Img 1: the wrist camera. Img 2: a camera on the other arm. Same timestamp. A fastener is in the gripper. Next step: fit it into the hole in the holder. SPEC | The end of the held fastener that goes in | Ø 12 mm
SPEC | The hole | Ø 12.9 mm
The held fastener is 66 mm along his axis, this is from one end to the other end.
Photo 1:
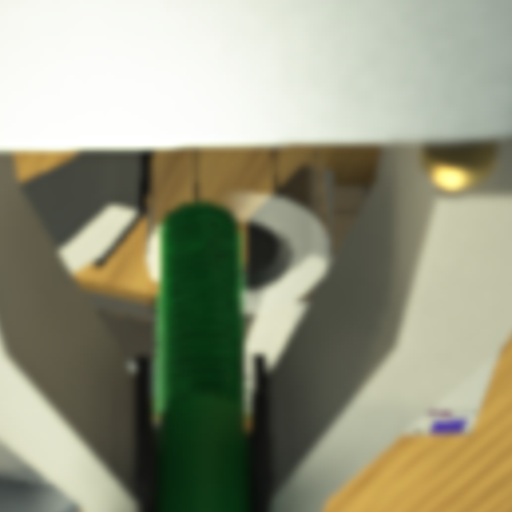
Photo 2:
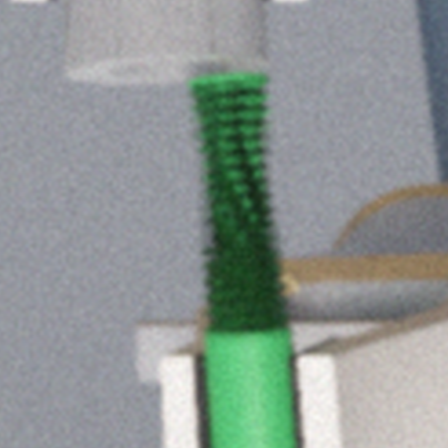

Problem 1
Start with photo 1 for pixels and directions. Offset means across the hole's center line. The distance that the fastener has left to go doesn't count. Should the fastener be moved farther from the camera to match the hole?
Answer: Yes
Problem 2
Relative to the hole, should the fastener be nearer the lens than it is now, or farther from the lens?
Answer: Farther
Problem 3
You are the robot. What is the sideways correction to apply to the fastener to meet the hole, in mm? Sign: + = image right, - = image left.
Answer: +6 mm
